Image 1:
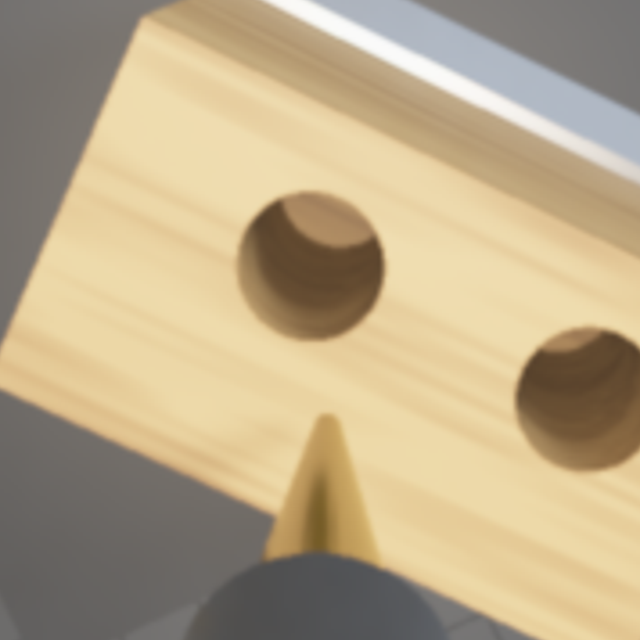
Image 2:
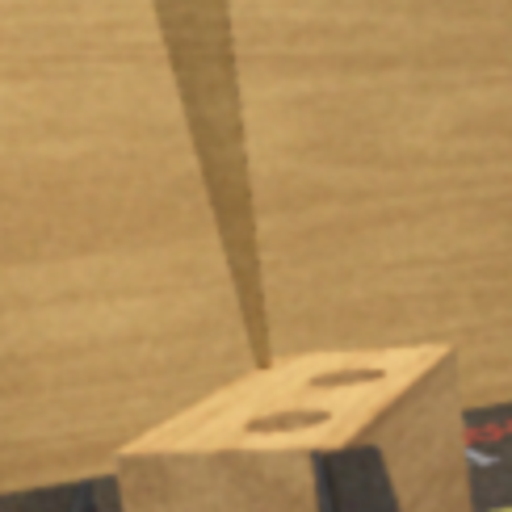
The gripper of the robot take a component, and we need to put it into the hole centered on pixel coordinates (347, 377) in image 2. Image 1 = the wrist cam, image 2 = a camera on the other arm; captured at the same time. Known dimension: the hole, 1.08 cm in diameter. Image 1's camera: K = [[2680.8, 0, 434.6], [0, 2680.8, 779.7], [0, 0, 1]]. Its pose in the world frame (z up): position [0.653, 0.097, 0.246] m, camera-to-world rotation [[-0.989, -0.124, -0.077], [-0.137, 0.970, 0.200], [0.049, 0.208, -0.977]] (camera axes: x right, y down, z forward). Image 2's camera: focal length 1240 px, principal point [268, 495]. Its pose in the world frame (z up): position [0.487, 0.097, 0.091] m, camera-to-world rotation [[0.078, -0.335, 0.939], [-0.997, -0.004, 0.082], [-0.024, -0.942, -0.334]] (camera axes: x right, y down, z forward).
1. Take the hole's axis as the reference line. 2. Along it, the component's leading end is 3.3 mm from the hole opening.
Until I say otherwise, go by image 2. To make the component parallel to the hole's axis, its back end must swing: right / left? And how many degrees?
right, 3 degrees
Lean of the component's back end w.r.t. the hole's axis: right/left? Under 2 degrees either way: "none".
left
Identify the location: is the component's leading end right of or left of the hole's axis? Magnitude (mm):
left, 10.9 mm
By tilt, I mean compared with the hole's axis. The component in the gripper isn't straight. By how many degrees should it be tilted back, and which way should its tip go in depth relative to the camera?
2°, tip toward the camera
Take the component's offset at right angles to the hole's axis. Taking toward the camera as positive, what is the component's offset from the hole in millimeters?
1.9 mm
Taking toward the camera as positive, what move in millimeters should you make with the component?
-1.9 mm
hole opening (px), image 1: [310, 267]
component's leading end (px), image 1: [327, 426]
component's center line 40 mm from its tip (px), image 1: [320, 596]
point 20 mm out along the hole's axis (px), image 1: [296, 308]
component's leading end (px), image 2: [264, 367]
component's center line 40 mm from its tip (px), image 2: [202, 57]
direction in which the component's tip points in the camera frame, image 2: [0.19, 0.93, 0.32]
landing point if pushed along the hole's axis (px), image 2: [268, 391]
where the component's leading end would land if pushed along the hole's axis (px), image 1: [329, 417]
